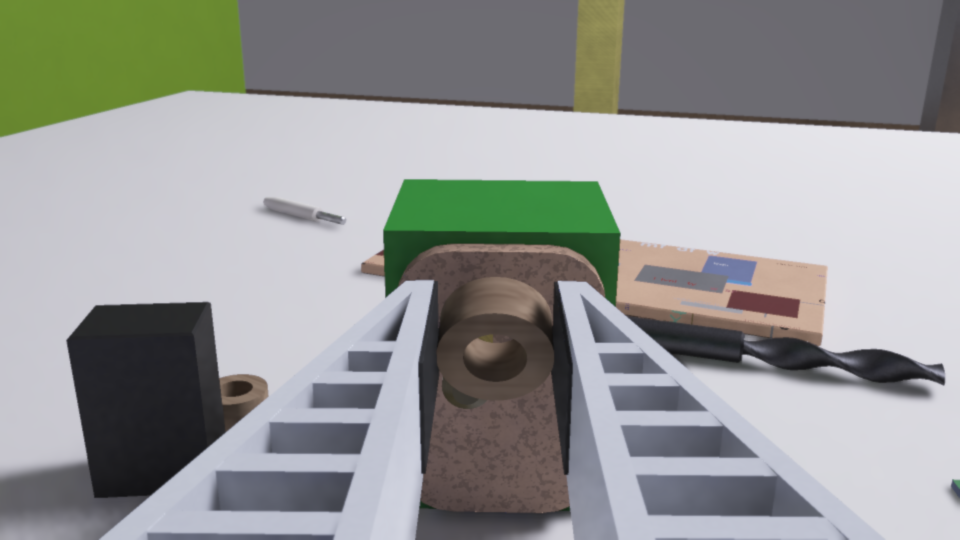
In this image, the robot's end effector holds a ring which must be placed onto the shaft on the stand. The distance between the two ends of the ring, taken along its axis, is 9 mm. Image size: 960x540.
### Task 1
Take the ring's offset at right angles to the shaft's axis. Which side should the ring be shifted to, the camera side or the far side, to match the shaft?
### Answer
The far side, 17.6 mm.
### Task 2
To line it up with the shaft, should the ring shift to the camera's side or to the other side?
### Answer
the other side
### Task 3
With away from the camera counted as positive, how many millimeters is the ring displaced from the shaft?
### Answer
-17.6 mm
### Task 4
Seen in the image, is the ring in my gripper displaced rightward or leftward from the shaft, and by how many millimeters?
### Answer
Rightward, 4.4 mm
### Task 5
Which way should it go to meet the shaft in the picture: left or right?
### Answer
Left
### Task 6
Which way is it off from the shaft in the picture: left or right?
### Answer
Right
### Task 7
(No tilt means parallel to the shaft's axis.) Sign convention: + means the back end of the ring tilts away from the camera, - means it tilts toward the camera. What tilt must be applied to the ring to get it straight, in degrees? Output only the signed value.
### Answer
-16
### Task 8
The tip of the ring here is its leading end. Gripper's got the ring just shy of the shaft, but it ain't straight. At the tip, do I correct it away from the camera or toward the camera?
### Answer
Away
